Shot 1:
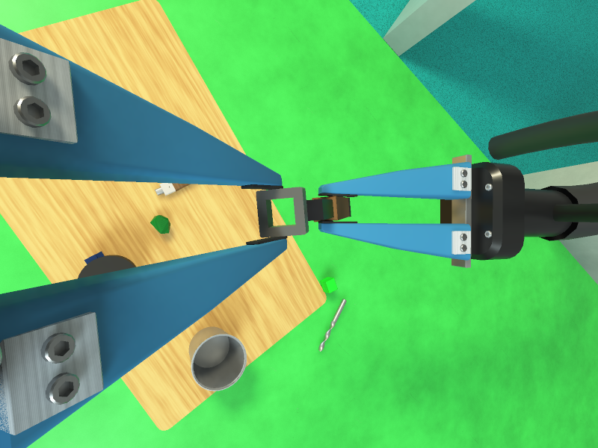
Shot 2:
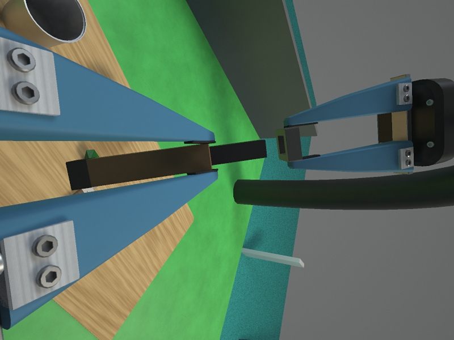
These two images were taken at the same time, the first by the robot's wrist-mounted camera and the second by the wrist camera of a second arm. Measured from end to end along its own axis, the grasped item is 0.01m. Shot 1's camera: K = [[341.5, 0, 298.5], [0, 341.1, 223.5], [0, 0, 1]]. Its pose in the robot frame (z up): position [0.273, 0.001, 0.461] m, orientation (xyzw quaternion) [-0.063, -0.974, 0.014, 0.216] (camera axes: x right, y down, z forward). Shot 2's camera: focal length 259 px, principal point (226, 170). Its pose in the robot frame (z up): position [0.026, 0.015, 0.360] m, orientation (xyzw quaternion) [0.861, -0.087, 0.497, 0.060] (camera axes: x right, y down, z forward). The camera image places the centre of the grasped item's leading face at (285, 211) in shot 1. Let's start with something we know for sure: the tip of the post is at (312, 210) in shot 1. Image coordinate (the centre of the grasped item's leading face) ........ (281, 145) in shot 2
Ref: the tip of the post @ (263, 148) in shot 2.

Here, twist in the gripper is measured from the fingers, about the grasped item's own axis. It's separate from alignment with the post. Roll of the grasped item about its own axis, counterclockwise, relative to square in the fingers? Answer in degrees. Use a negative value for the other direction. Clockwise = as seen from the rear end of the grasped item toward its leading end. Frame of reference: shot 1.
0
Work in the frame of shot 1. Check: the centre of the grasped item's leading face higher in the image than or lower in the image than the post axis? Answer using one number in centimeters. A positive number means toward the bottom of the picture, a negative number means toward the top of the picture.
+0.06
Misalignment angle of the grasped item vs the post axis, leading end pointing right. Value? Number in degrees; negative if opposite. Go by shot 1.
-4
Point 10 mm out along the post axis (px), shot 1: (308, 210)
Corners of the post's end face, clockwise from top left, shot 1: (301, 200), (322, 198), (323, 219), (303, 221)
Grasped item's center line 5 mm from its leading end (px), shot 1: (282, 212)
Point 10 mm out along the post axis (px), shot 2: (277, 146)
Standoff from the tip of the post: 1.70 cm
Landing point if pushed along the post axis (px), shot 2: (258, 148)
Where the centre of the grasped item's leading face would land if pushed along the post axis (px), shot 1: (294, 211)
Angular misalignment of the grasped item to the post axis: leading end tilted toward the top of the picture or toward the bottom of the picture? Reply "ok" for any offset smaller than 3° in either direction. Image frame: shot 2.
ok
